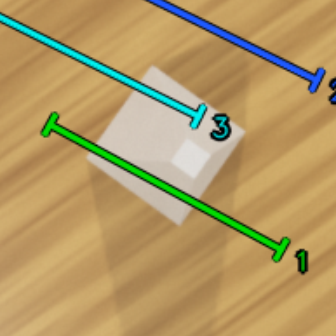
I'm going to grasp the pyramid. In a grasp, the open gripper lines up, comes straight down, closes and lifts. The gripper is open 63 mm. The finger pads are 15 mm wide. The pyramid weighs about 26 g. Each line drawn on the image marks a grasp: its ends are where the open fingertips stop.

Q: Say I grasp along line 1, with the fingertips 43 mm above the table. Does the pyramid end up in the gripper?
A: Yes.
